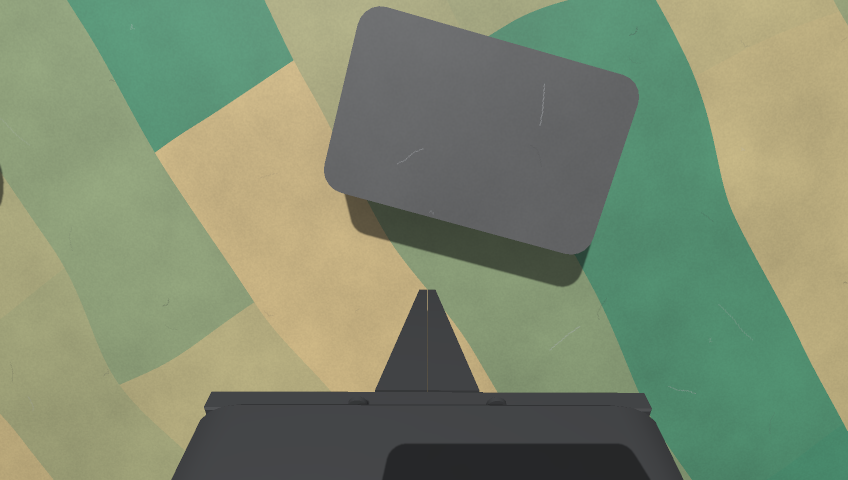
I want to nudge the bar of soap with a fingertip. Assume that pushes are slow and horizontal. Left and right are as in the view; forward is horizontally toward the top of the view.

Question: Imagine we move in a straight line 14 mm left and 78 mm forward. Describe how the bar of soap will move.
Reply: It slides, and turns clockwise by about 40° (seen from above).
